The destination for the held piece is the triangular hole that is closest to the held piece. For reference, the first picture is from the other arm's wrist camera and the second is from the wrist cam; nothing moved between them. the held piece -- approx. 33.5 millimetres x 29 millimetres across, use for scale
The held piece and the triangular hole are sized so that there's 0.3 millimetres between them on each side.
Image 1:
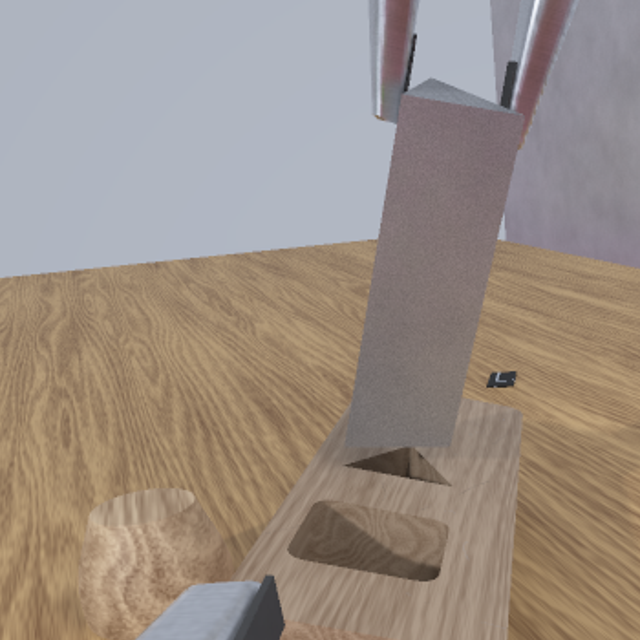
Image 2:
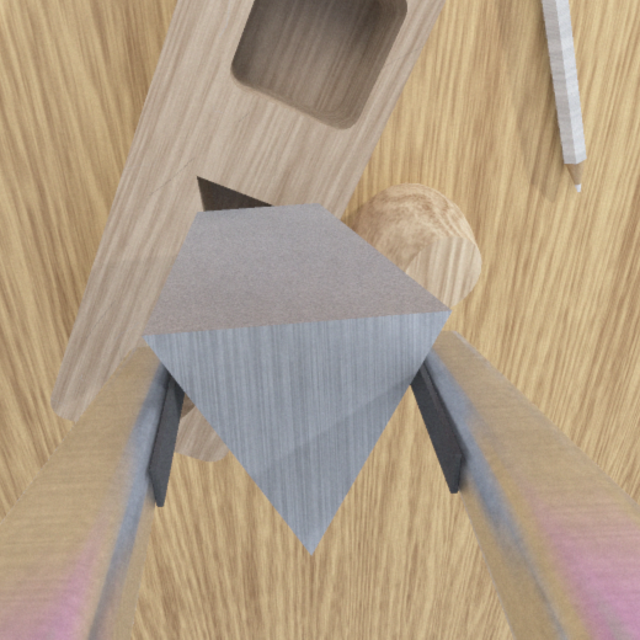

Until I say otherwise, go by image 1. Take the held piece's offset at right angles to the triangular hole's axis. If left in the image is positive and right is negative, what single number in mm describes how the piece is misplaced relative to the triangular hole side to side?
+6 mm

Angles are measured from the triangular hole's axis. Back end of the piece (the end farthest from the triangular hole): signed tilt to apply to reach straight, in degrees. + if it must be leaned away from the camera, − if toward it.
10°

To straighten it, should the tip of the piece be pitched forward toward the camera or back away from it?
The tip should be pitched forward toward the camera.

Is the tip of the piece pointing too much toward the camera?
No

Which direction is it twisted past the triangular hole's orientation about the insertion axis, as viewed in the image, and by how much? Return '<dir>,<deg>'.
counterclockwise,26

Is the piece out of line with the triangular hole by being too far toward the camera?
Yes

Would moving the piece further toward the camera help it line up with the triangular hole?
No

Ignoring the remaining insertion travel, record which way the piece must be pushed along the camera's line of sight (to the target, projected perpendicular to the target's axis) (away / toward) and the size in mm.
Away, 1 mm
